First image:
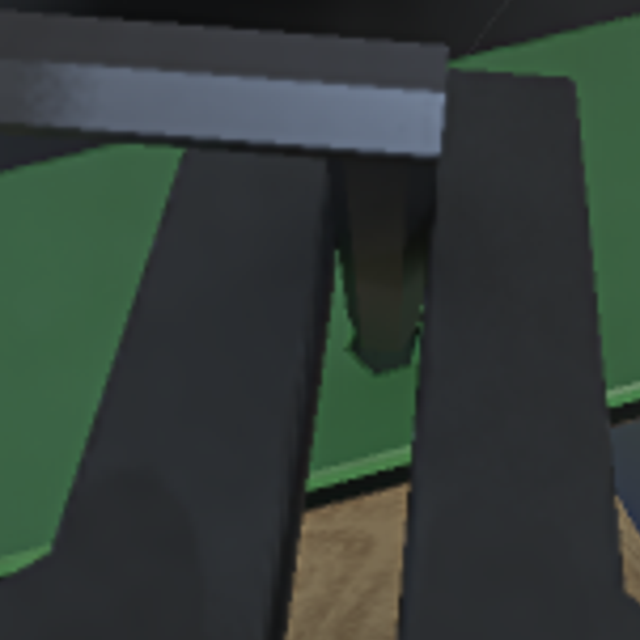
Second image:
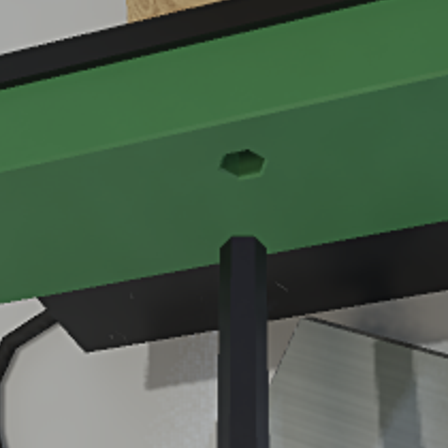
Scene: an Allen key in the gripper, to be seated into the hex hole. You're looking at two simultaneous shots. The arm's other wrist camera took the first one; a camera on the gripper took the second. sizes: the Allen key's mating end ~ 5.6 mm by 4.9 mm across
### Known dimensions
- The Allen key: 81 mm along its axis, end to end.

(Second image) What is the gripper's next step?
Twist the Allen key 19° counterclockwise, as seen from its tail end. Then slide it straight in.
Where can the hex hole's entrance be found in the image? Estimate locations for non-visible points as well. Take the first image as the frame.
(384, 337)
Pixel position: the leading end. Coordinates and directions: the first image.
(384, 318)
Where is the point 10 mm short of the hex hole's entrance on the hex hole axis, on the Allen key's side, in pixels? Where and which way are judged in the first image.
(384, 322)
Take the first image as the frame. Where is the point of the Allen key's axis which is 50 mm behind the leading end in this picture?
(382, 209)
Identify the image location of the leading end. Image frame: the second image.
(243, 245)
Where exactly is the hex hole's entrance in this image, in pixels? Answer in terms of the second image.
(243, 165)
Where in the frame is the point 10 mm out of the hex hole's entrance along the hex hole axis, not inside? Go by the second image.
(243, 229)
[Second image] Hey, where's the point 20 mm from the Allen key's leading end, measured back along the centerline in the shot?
(243, 398)
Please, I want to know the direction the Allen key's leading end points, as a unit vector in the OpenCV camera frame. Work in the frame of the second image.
[0.00, -0.73, 0.68]
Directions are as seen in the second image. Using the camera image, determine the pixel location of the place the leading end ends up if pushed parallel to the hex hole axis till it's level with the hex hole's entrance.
(243, 165)
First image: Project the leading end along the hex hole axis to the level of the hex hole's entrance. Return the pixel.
(384, 337)
